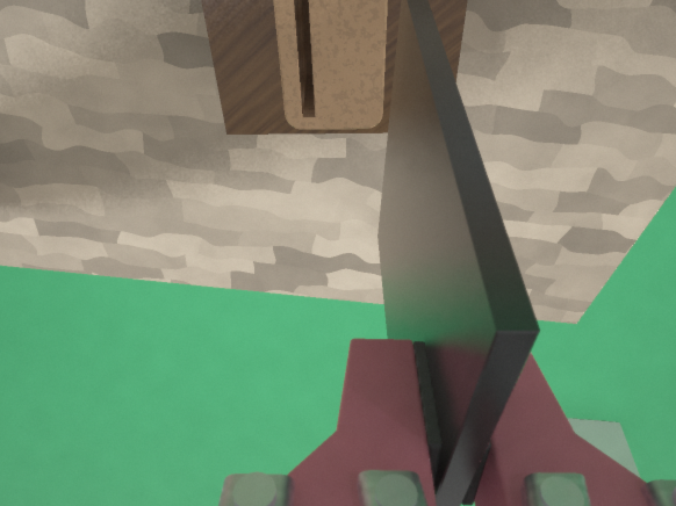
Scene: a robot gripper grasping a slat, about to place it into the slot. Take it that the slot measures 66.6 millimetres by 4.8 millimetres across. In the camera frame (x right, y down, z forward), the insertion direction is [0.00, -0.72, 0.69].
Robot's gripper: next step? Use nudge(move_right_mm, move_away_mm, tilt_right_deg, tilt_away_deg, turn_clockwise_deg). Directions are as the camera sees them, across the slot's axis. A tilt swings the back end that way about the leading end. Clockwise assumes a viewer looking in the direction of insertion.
nudge(-26.3, 6.5, -1, 0, -3)
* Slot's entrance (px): (302, 29)
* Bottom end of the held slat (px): (396, 132)
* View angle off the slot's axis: 23°
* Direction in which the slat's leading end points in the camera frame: [-0.02, -0.72, 0.69]
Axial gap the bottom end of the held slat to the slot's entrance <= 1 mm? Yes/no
No
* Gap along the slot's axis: 74.6 mm
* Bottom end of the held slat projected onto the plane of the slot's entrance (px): (381, 10)
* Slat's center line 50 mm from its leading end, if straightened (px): (414, 286)
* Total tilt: 1°
